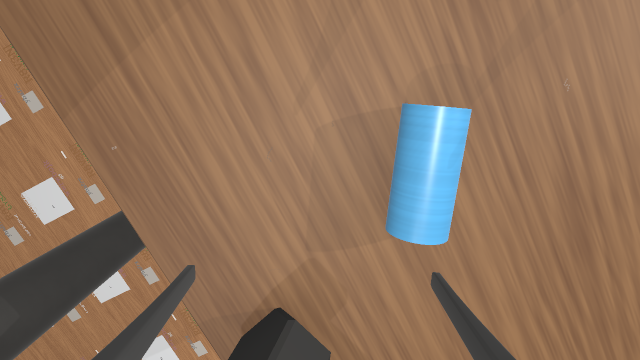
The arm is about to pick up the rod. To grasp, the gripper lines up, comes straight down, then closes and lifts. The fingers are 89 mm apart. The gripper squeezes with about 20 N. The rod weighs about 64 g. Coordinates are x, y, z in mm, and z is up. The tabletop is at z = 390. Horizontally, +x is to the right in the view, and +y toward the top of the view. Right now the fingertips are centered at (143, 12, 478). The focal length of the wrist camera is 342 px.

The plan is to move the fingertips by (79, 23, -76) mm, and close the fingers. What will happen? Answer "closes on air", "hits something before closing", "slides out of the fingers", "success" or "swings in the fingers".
success

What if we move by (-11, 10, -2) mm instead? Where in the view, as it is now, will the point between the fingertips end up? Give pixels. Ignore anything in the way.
(283, 247)

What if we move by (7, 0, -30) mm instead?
(330, 243)

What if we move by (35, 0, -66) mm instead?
(378, 216)

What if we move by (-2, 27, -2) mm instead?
(307, 205)

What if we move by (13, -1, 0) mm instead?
(348, 276)

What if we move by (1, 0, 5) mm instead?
(315, 282)

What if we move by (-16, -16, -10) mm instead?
(276, 297)
